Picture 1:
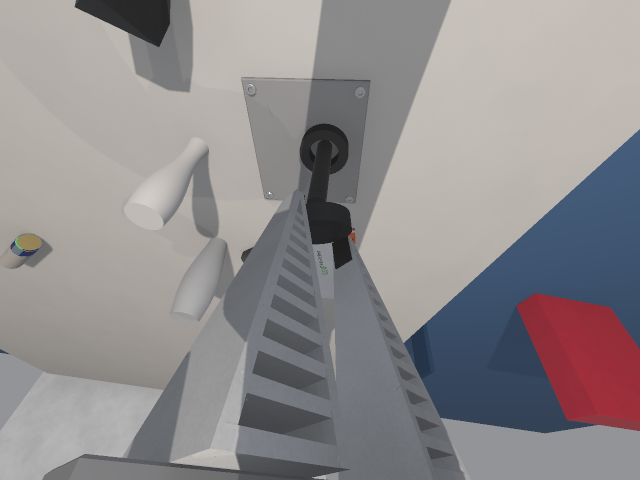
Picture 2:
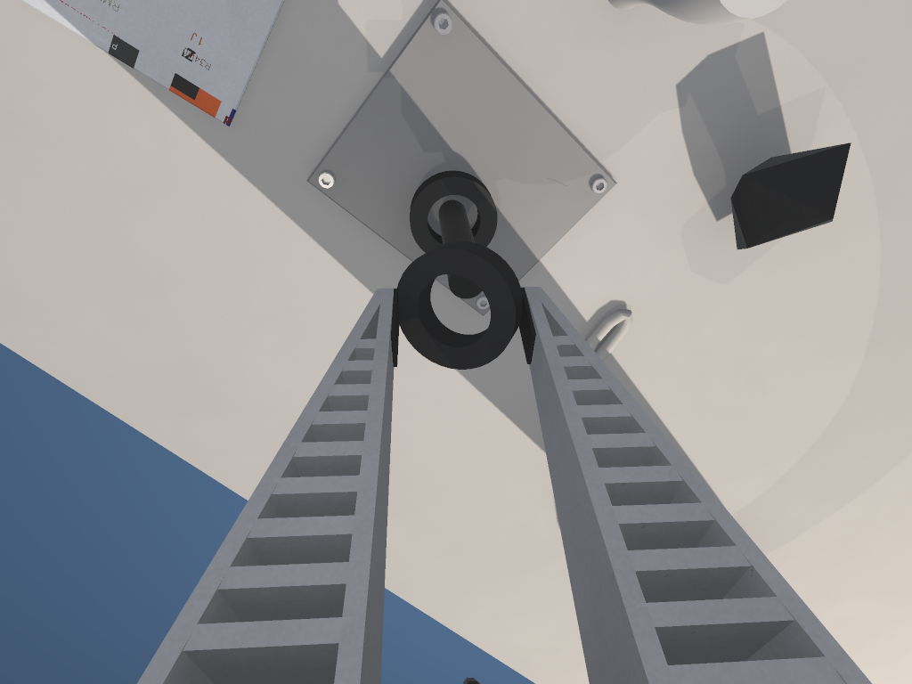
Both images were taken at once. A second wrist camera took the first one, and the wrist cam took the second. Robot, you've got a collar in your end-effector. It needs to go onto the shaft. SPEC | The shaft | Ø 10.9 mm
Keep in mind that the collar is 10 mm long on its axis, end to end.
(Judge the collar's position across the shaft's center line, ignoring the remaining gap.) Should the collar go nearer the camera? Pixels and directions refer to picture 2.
Yes
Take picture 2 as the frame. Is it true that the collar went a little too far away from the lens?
Yes
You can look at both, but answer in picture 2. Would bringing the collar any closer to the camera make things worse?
No
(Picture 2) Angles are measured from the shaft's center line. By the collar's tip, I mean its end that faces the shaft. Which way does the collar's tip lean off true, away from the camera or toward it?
Away
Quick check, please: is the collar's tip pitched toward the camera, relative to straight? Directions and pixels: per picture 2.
No
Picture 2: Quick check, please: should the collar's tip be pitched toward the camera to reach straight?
Yes
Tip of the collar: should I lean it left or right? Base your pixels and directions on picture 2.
Left.
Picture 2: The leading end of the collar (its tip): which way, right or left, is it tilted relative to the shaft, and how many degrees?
Right, 21°
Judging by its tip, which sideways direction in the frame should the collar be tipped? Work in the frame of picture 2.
Left
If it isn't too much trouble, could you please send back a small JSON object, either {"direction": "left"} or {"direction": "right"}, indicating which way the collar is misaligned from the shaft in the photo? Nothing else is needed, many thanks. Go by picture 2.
{"direction": "left"}
